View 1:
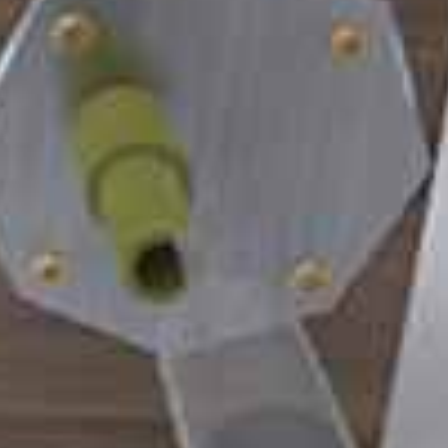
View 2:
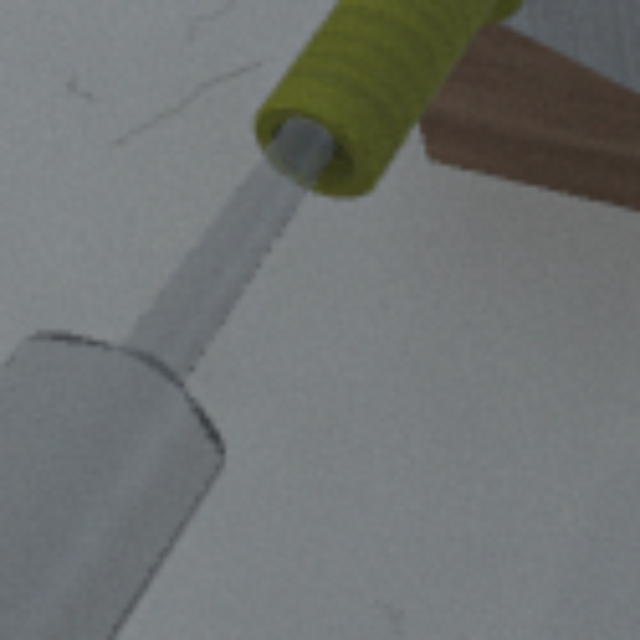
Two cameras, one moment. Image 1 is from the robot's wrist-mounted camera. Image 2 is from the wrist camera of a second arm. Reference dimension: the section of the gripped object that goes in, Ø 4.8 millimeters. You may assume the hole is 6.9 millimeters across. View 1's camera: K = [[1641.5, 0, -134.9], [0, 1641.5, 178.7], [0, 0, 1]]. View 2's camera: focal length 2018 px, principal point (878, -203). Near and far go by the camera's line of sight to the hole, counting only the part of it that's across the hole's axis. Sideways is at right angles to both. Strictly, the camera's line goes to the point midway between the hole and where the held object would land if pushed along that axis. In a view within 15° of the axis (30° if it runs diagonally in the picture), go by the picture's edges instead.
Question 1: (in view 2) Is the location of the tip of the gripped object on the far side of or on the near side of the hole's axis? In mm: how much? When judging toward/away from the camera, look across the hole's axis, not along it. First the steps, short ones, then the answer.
View 2: tip at (311, 136), hole at (313, 154)
View 1: tip at (191, 237), hole at (162, 267)
Let g be the gap along the axis, d the offset away from view 2's camera, and s the offset to the right in view 2
s ≈ -0.9 mm
In view 2 it looks -1.0 mm out along the axis: 0.86 g + 0.52 d = -1.0
In view 1 it looks 4.3 mm across the axis (right is positive): -0.81 d + 0.59 s = 4.3
Solving: g = 2.4 mm, d = -6.0 mm
So: 6.0 mm to the near side
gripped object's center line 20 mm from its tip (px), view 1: (221, 322)
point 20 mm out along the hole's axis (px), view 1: (188, 353)
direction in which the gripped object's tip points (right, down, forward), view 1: [0.02, -0.42, 0.91]
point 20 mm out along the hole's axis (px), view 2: (161, 373)
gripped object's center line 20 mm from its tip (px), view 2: (152, 363)
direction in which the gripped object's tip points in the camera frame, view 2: [0.30, -0.60, 0.74]
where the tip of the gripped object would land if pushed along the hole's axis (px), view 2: (328, 111)
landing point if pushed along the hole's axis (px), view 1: (188, 228)
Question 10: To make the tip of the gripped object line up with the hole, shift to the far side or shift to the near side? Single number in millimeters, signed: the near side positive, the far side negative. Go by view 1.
-4.1
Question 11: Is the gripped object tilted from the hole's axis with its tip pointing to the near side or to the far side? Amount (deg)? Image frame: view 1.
0 degrees
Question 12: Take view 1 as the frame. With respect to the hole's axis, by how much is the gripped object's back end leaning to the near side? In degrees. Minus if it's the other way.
0
